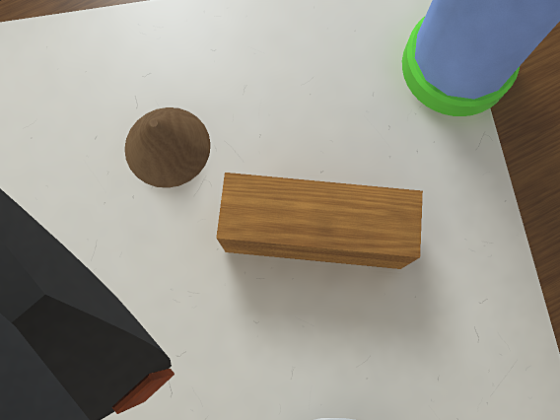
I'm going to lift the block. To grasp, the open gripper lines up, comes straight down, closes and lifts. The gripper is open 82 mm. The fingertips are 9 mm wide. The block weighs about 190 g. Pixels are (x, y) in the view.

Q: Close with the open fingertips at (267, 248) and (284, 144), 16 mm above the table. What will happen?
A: A finger hits the block on the way in.
